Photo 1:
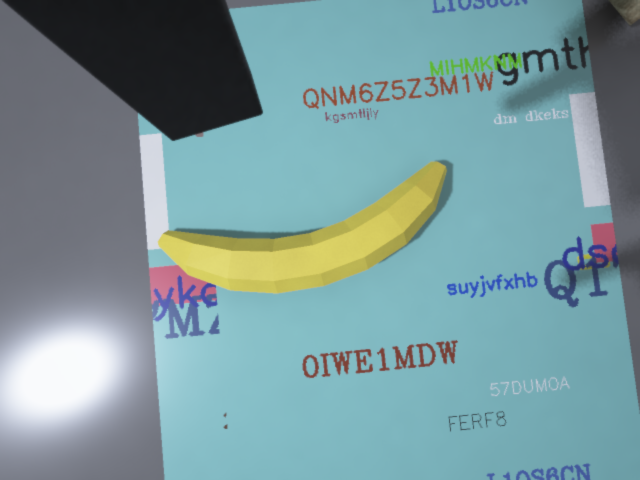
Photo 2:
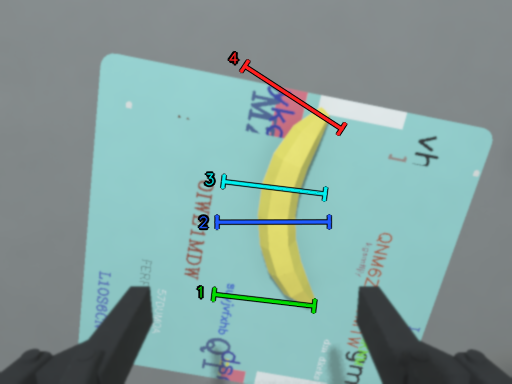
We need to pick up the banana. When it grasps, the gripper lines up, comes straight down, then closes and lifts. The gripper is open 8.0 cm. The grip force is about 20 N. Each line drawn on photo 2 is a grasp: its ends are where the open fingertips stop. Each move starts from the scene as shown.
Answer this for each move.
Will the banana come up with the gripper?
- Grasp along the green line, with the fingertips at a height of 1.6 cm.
No.
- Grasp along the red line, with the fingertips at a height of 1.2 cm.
No.
